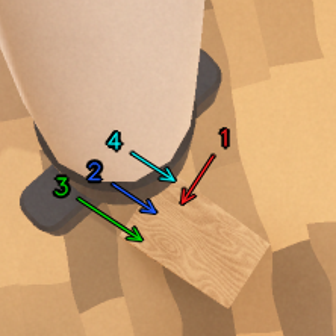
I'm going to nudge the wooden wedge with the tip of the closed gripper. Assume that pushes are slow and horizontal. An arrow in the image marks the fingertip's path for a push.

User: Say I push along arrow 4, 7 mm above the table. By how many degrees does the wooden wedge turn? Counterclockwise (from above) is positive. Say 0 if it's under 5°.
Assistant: -11
